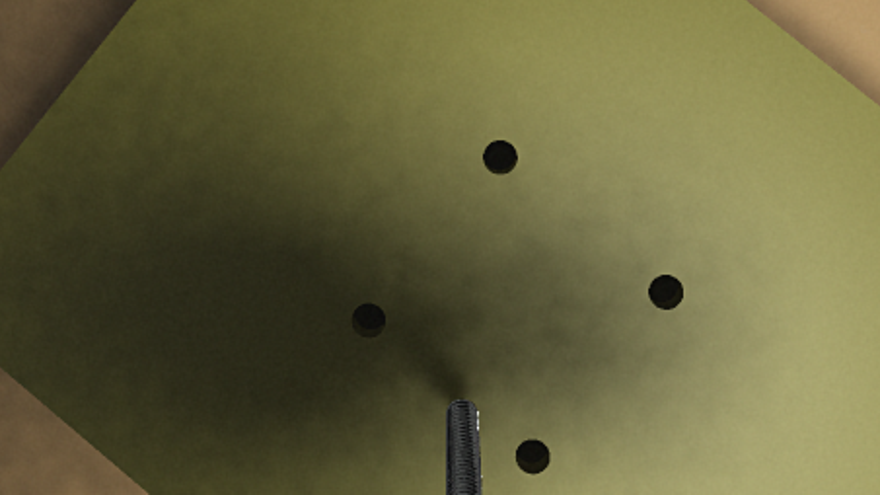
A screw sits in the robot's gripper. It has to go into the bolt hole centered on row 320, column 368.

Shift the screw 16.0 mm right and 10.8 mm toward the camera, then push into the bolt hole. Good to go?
Not yet. That move goes the wrong way. Tilt the screw's rear end 7° toward the camera, pivoting on its tip. Shift the screw 16.0 mm left and 10.8 mm toward the camera. Then push it straight in.
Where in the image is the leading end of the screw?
(462, 412)
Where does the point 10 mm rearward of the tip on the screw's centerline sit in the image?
(463, 460)
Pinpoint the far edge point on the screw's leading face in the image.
(460, 427)
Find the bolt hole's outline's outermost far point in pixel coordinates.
(367, 337)
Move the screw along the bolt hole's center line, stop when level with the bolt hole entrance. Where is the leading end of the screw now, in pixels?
(461, 400)
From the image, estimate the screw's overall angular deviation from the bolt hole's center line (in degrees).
7
